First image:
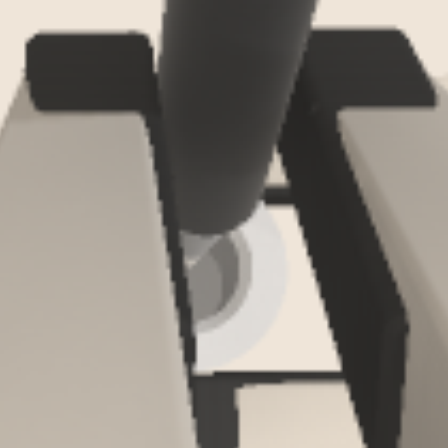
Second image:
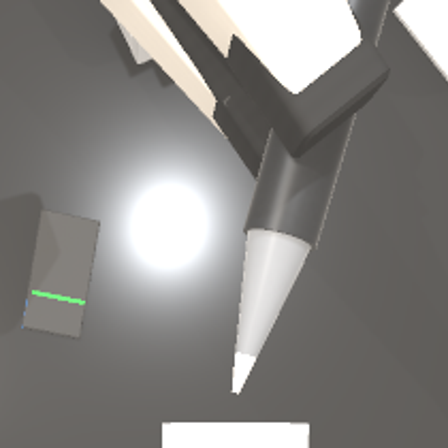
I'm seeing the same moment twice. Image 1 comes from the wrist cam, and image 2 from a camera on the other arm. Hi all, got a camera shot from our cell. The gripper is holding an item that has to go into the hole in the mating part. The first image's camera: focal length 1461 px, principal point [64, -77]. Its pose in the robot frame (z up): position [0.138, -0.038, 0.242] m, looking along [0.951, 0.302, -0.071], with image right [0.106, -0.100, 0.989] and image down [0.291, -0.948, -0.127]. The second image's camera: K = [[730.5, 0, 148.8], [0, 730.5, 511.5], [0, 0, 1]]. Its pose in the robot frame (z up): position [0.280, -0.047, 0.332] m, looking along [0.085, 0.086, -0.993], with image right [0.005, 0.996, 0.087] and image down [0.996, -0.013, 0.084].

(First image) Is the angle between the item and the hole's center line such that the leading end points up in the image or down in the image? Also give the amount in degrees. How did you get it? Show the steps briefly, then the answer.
Leading end at [188, 262]
30 mm back along its center line: [215, 121]
If it were straight, that would be at [203, 229]
The difference has a component of 110.0 px up in the image
At about 14.13 px/mm, that's 110.0 / 14.13 = 7.8 mm
Its back end leans asin(7.8 / 30) = 15° that way, so its leading end points down in the image
So: Down, 15 degrees
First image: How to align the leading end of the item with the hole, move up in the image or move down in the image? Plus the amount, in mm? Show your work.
Leading end at [188, 262], hole at [185, 266]
Gap along the axis ≈ 3.9 mm
Pushed straight in, it lands at [186, 265]
Its miss has a component of 0.1 px up in the image
Scale that way ≈ 11.11 px/mm
Offset = 0.1 / 11.11 = 0.0 mm
So: 0.0 mm
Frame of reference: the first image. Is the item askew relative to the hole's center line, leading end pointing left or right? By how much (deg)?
Left, 2 degrees
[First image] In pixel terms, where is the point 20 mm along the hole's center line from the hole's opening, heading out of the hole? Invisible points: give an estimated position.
[194, 247]
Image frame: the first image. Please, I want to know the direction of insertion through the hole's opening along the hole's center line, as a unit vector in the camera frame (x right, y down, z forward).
[0.05, 0.30, 0.95]
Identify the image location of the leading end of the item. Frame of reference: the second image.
[235, 392]
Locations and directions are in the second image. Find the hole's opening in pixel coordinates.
[234, 423]
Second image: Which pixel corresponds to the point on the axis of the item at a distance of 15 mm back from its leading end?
[269, 274]
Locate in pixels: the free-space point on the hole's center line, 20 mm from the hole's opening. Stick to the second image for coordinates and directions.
[237, 261]
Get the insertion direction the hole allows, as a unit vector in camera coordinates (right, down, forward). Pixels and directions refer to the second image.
[0.00, 0.99, 0.14]
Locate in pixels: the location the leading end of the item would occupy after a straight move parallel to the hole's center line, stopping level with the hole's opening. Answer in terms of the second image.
[234, 423]
